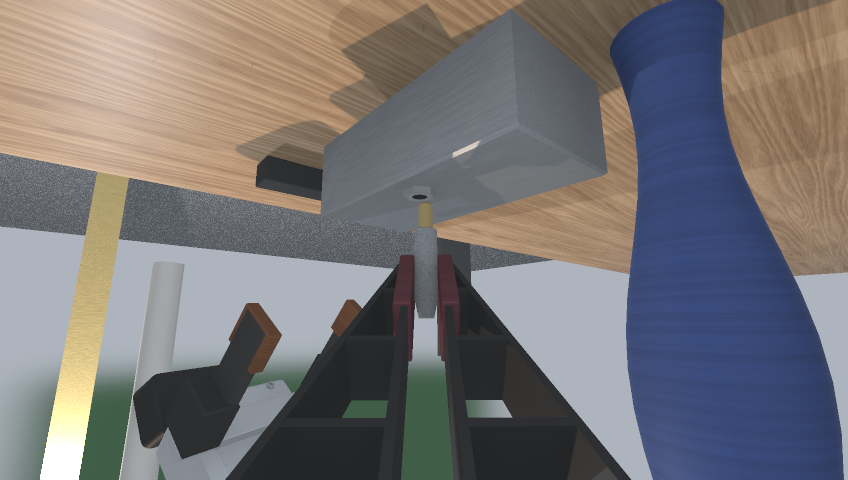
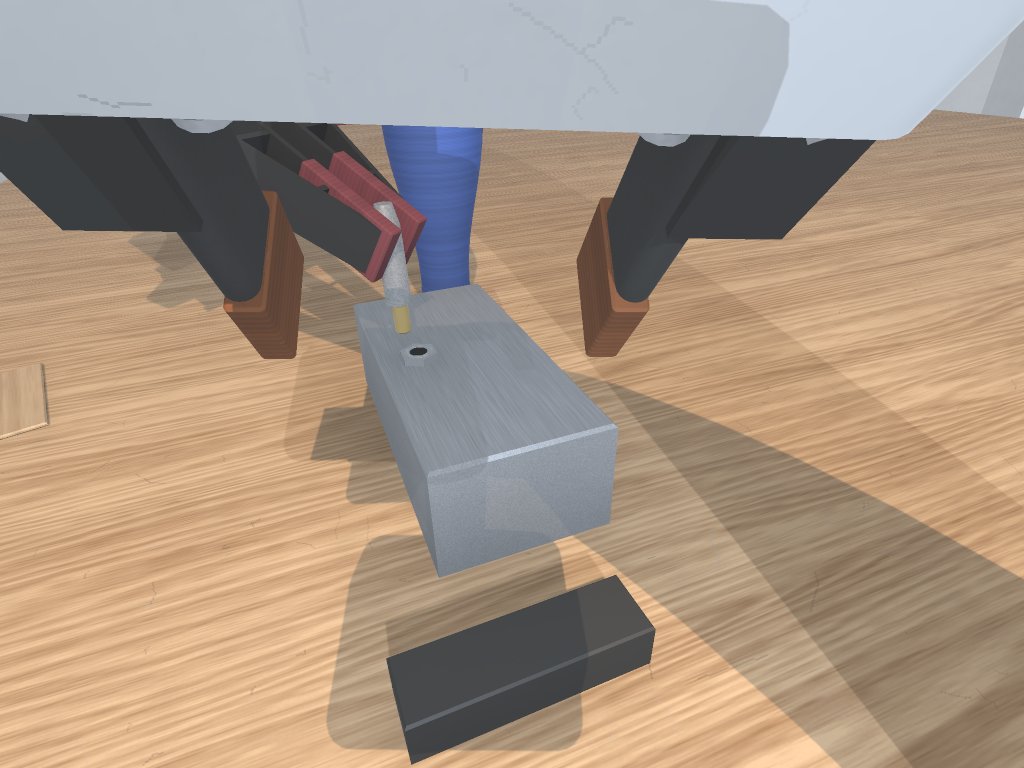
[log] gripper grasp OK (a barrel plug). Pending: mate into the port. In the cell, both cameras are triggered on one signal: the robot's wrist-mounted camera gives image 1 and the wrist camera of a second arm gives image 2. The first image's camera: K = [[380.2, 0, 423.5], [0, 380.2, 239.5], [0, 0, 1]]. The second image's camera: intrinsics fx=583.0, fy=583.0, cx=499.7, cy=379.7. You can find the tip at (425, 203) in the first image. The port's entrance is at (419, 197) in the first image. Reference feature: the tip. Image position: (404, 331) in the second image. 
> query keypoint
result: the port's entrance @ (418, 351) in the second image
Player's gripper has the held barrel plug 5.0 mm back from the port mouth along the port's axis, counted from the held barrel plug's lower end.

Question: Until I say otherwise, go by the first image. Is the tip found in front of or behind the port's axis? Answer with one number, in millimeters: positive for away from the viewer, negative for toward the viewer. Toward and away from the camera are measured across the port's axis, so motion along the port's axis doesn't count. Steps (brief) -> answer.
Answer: The first image: tip at (425, 203), port at (419, 197)
The second image: tip at (404, 331), port at (418, 351)
Let g be the gap along the axis, d the offset away from the first image's camera, and s the offset to the right in the first image
s ≈ 2.3 mm
In the first image it looks 2.5 mm out along the axis: 0.95 g + 0.32 d = 2.5
In the second image it looks -4.1 mm across the axis (right is positive): 0.79 d + 0.61 s = -4.1
Solving: g = 5.0 mm, d = -7.0 mm
Answer: -7.0

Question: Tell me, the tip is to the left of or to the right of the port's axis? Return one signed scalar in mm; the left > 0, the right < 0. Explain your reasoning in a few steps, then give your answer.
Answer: Tip at (425, 203), port at (419, 197)
Gap along the axis ≈ 5.0 mm
Pushed straight in, it lands at (425, 191)
Its miss has a component of 5.7 px to the right
Scale that way ≈ 2.49 px/mm
Offset = 5.7 / 2.49 = 2.3 mm
Answer: -2.3

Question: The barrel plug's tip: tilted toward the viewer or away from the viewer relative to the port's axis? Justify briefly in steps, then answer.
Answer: If it were straight, the barrel plug would be seen about 72° from end-on
It's seen about 70° from end-on
Its tail end leans 72 - 70 = 2° toward the viewer, so its tip points away from the viewer
Answer: away
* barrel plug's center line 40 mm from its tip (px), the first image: (426, 307)
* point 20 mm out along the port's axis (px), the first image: (419, 244)
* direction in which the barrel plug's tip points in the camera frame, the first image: [-0.01, -0.97, 0.26]
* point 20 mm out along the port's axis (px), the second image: (412, 297)
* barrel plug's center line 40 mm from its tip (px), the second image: (384, 215)
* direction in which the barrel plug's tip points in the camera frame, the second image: [0.07, 0.87, 0.49]
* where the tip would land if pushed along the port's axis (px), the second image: (405, 344)

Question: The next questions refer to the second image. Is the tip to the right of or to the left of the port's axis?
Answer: left

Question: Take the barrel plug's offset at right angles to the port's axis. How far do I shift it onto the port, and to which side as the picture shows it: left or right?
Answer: 4.1 mm to the right

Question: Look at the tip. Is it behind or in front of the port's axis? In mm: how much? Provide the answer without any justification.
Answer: behind, 6.2 mm

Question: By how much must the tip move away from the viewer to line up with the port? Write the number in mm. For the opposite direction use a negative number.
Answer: -6.2
